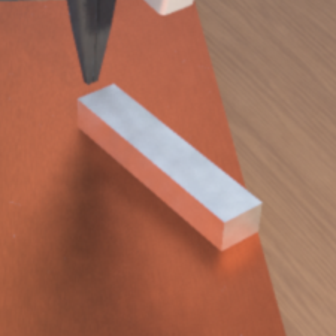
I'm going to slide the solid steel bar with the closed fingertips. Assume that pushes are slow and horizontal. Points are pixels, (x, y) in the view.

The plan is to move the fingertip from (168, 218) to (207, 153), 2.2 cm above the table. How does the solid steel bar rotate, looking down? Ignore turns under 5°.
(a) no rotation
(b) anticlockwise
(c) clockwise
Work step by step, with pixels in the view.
In the view, it goes mostly up.
The center of mass is at (164, 162). Projected to the push's height, it's at (164, 153).
The push's line passes right of the center of mass.
Pushing up, right of the center of mass, turns it counterclockwise.
Answer: b
